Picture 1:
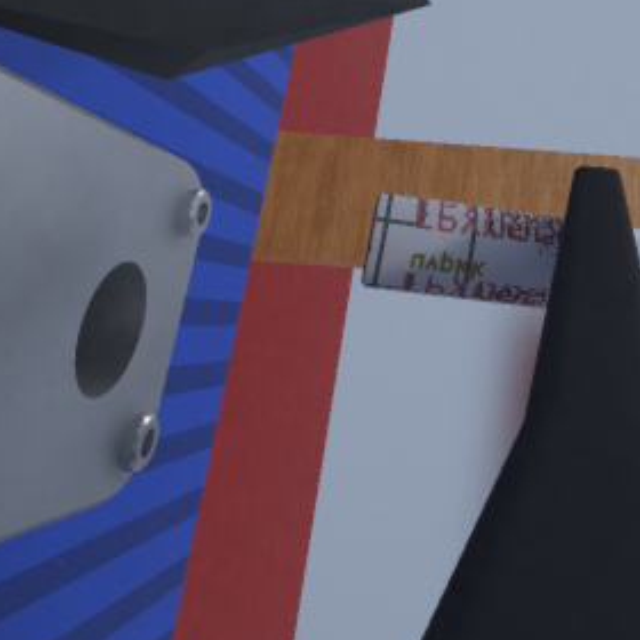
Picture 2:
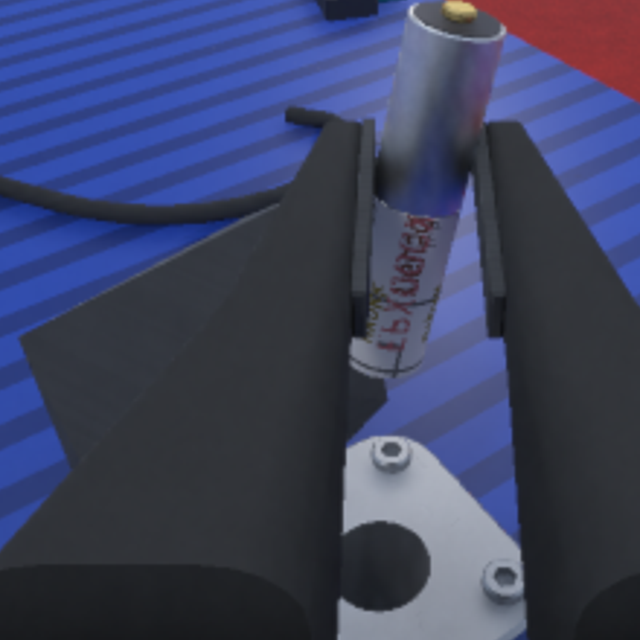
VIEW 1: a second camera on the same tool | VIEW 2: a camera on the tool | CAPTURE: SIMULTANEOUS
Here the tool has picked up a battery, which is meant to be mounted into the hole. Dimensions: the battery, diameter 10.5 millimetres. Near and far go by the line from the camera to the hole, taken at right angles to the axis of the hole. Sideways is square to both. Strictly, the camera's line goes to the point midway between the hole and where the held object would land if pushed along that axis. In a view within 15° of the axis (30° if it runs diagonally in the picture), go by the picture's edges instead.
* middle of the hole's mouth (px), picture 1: (113, 327)
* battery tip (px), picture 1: (369, 238)
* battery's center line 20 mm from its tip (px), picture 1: (538, 260)
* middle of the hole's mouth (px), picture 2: (379, 564)
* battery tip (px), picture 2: (380, 352)
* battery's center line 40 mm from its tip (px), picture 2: (449, 53)
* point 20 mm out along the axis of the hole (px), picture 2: (376, 452)
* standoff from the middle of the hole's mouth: 22 mm
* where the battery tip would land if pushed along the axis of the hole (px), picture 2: (383, 474)
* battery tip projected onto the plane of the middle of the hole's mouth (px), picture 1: (175, 224)

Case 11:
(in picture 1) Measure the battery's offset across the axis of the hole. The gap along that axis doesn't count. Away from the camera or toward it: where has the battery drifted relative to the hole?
Away from it

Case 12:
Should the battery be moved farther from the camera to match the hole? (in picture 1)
No

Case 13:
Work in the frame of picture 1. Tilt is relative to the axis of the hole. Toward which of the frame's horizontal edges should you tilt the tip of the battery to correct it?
Toward the bottom edge

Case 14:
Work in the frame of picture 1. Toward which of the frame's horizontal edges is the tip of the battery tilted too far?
Toward the top edge

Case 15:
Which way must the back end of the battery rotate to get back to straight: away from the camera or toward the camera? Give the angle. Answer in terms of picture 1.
Toward the camera, 12°

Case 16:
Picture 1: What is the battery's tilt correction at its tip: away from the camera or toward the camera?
The tip needs 12° away from the camera.

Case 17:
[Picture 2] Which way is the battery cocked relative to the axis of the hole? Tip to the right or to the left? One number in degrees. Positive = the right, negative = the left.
-11

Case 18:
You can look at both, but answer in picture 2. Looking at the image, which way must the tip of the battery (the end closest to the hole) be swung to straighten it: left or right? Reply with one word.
right
